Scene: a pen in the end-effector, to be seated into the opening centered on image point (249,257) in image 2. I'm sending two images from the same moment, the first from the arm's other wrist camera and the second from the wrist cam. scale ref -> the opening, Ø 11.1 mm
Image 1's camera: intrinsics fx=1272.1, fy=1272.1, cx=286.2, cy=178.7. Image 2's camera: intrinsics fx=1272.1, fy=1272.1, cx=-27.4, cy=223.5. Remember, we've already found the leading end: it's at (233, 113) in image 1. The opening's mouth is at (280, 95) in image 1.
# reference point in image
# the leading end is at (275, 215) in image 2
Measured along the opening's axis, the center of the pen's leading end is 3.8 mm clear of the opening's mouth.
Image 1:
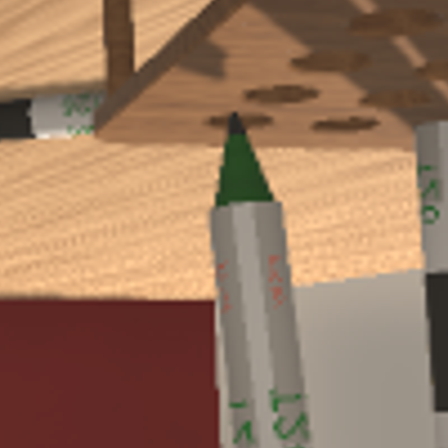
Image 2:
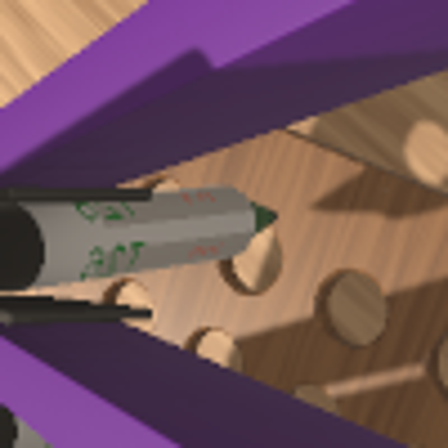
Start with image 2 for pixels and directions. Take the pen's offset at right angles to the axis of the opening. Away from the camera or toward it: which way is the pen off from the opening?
toward
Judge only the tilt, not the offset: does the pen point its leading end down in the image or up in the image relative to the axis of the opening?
Up
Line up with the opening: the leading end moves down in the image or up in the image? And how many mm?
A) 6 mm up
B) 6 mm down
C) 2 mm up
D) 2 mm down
B
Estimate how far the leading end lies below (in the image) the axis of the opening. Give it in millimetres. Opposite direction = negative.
-6
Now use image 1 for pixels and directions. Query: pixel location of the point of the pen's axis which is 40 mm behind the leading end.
(267, 401)
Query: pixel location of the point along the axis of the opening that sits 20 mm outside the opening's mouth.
(286, 231)
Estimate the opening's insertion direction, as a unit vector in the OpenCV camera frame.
[-0.05, -0.99, 0.16]
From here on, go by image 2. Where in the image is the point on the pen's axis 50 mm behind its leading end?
(53, 242)
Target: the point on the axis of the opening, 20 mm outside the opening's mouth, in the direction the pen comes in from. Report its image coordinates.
(171, 260)
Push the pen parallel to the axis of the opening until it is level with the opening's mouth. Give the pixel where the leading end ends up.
(289, 215)
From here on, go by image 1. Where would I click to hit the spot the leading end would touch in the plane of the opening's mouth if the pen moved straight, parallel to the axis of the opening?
(232, 86)
